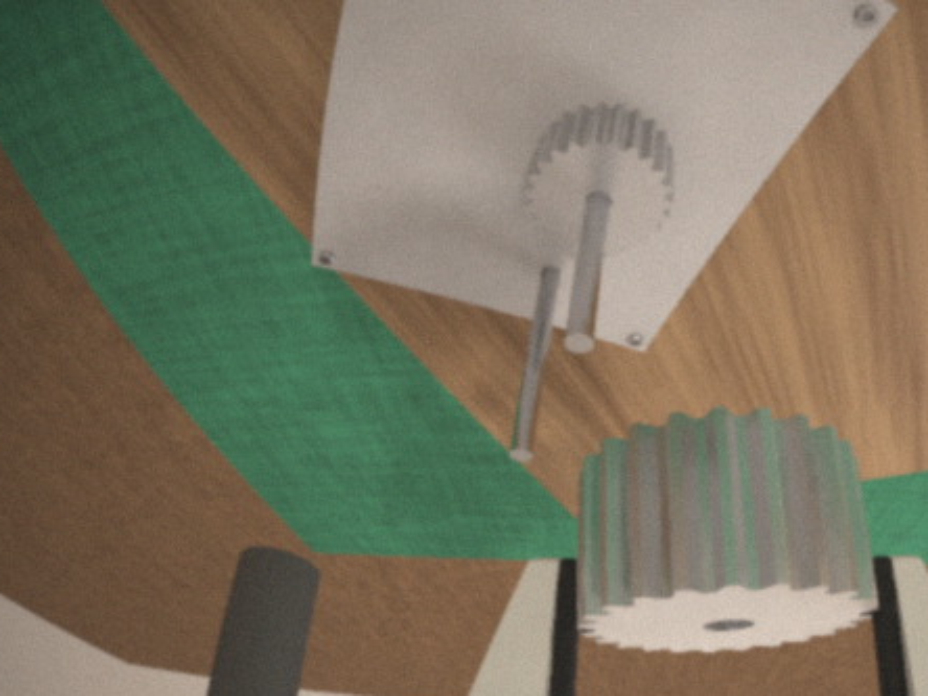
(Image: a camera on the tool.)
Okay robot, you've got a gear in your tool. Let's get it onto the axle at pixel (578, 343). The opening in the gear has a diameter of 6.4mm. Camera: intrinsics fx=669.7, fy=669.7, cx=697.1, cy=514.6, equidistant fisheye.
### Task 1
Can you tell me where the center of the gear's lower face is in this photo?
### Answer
x=718, y=477
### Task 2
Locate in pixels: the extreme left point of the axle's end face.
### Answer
x=563, y=342
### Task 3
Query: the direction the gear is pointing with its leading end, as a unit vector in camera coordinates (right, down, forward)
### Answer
[-0.05, -0.93, 0.37]
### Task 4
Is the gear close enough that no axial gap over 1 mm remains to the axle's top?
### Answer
No
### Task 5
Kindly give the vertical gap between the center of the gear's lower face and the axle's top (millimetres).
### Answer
44 mm
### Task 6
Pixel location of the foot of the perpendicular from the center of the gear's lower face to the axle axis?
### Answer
x=557, y=548
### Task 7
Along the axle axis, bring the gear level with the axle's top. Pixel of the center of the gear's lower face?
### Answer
x=709, y=255
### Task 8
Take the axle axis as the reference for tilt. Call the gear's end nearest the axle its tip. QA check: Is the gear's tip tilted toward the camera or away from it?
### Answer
The tip is tilted 6° toward the camera.
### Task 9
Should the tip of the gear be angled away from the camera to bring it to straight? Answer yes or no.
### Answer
yes
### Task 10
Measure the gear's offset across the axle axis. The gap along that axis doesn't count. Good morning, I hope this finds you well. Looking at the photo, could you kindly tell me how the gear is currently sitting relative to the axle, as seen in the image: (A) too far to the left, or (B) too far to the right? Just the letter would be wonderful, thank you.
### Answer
B
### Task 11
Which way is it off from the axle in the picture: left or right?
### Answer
Right
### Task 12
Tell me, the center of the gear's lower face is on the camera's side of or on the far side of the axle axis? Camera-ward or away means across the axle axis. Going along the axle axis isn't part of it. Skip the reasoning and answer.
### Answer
Camera's side
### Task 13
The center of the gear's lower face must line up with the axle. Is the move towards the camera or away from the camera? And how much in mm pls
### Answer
Away, 24 mm
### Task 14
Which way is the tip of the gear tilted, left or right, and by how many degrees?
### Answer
Left, 3 degrees
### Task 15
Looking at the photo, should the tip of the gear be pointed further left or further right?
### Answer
It should be pointed further right.
